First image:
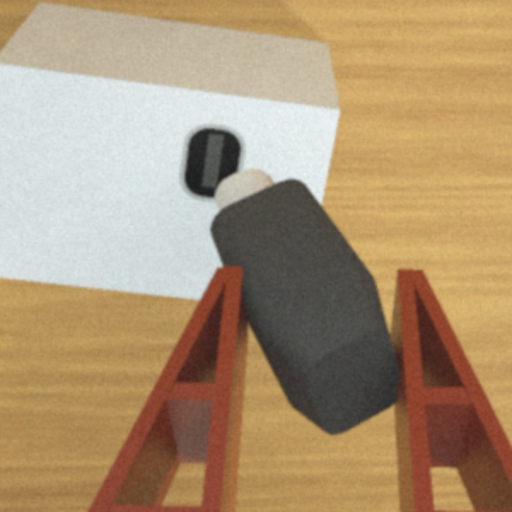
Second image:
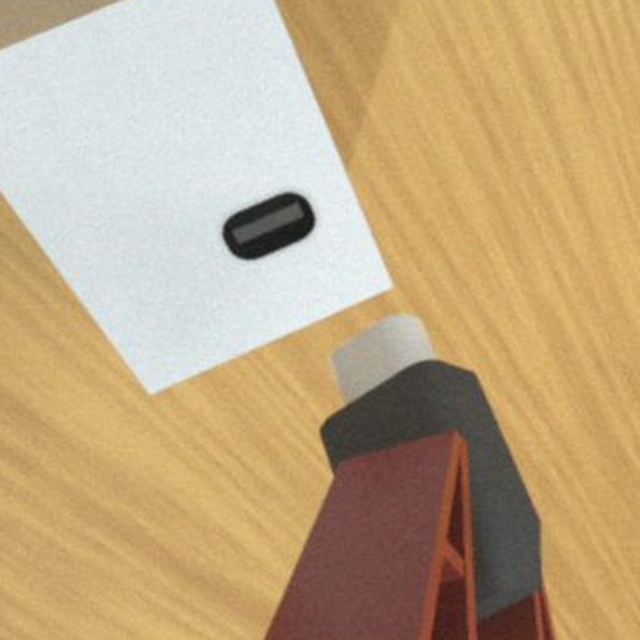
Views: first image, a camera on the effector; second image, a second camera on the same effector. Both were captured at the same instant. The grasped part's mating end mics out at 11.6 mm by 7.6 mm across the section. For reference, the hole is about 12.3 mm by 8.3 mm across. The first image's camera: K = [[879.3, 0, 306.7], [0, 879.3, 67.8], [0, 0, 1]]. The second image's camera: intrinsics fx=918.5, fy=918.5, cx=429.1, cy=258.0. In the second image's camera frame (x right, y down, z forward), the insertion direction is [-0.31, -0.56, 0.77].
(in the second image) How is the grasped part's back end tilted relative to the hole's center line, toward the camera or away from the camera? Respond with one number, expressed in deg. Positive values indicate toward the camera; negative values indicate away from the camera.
-22
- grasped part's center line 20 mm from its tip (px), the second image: (435, 499)
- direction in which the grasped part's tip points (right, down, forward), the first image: [-0.40, -0.43, 0.81]
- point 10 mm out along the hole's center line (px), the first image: (208, 196)
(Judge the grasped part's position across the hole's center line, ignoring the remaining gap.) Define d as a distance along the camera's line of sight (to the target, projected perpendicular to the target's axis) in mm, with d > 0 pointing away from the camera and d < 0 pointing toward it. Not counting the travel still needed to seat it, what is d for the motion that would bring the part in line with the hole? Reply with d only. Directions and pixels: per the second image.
-4.6
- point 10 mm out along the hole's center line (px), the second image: (283, 270)
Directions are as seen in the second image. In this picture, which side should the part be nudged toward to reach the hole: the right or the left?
It should be nudged toward the left.
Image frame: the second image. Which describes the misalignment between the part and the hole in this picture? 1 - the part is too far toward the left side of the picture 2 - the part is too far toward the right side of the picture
2
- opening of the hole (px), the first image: (212, 163)
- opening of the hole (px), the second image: (269, 226)
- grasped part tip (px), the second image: (374, 340)
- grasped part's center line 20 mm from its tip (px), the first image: (308, 305)
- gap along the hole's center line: 22.8 mm
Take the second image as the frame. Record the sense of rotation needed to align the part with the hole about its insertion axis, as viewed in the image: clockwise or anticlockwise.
clockwise
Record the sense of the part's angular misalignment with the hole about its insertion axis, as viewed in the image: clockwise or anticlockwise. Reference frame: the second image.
anticlockwise
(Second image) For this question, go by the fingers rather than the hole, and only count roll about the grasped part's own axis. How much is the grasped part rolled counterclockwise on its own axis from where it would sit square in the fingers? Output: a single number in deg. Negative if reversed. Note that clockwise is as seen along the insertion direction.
13
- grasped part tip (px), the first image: (247, 205)
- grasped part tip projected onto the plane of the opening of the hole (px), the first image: (251, 129)
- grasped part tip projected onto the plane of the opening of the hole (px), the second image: (329, 234)
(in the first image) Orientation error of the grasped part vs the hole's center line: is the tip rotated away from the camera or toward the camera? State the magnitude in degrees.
4° toward
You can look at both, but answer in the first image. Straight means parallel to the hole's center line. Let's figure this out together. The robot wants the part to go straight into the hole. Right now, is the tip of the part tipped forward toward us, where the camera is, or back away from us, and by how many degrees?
Forward toward us, 4 degrees.
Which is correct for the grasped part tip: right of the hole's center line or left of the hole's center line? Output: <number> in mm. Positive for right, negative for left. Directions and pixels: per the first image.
5.5
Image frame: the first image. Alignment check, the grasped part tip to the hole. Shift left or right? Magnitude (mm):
5.5 mm left
